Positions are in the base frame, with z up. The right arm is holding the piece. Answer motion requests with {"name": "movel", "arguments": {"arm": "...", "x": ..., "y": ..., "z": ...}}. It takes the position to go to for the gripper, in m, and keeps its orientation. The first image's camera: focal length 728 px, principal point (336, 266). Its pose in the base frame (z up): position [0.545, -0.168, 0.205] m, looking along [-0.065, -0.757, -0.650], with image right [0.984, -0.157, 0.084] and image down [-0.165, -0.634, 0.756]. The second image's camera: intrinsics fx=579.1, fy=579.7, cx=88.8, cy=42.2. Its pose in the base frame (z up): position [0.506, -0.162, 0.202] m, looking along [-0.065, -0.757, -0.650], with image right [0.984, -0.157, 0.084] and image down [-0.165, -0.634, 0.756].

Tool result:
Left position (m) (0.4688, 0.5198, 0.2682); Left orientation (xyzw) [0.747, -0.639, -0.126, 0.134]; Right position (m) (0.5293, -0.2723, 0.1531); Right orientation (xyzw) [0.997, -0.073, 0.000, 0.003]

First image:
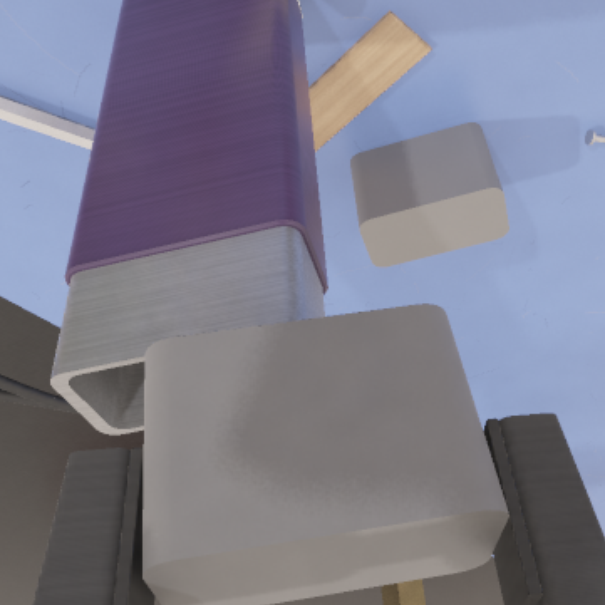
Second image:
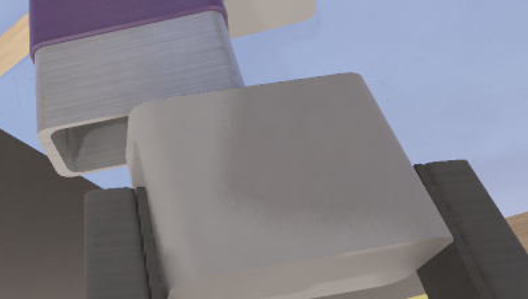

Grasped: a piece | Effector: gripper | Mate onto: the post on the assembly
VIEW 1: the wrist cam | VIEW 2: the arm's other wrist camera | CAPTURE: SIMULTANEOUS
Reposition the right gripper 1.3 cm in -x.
{"name": "movel", "arguments": {"arm": "right", "x": 0.5163, "y": -0.2723, "z": 0.1531}}
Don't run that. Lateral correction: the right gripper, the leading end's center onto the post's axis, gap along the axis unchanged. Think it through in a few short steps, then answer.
Now at (0.5293, -0.2723, 0.1531)
Move by (-0.0205, -0.0049, 0.0000)
x: 0.5293 - 0.0205 = 0.5088
y: -0.2723 - 0.0049 = -0.2772
z: 0.1531 + 0.0000 = 0.1531
=> {"name": "movel", "arguments": {"arm": "right", "x": 0.5088, "y": -0.2772, "z": 0.1531}}
